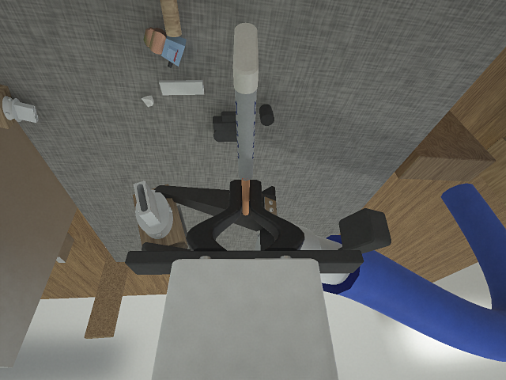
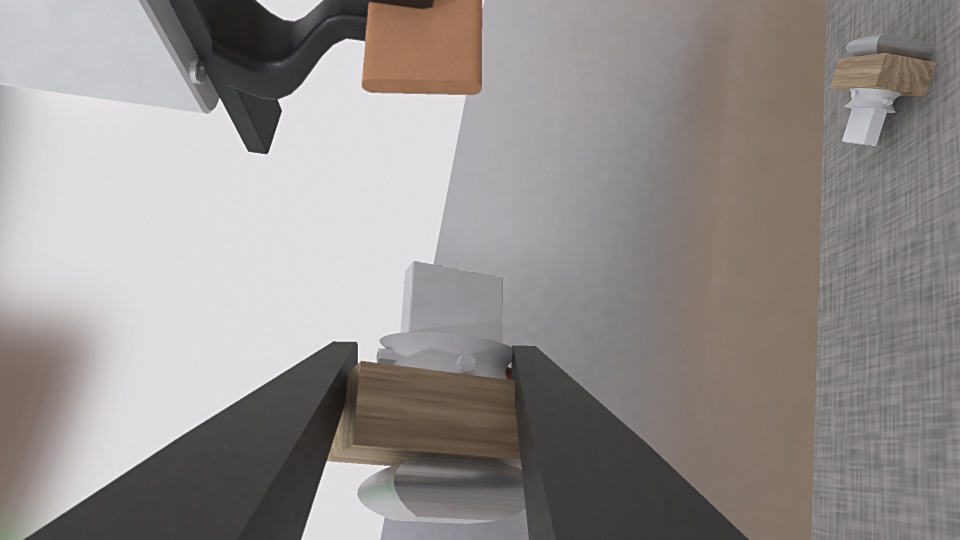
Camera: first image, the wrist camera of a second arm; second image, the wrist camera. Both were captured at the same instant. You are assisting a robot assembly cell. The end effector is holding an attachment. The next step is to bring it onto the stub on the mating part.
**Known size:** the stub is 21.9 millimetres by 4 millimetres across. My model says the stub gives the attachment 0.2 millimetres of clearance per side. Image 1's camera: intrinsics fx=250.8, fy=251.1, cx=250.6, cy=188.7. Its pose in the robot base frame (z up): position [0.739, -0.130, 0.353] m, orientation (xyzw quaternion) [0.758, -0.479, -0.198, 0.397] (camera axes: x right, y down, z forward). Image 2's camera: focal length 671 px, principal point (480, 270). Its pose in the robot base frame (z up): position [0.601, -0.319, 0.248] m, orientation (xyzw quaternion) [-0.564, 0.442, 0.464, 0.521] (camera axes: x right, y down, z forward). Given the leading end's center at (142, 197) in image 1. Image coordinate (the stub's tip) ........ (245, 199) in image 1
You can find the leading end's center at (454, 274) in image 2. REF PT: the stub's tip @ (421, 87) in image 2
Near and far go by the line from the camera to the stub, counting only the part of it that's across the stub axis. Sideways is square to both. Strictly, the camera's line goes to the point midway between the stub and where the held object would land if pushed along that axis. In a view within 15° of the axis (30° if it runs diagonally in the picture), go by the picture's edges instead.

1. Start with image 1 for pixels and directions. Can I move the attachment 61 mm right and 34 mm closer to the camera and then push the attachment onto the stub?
Not yet. Turn the attachment 21° counterclockwise, as seen from its rear end. Then make that move, and slide it straight on.
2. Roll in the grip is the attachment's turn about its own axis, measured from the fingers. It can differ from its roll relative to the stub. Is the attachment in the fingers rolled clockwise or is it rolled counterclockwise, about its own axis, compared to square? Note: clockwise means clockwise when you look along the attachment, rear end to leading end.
clockwise
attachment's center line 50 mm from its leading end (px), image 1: (163, 225)
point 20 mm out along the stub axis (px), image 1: (245, 212)
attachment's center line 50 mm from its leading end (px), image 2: (446, 463)
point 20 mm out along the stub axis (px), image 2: (416, 182)
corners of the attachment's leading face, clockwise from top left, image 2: (413, 260), (503, 277), (492, 287), (404, 271)
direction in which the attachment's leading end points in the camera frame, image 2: [0.02, -0.92, 0.40]
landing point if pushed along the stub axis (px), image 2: (454, 248)
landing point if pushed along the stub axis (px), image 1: (137, 191)
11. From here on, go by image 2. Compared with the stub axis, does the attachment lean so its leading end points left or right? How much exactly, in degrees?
right, 1°
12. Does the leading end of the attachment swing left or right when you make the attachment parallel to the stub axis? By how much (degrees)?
left, 1°
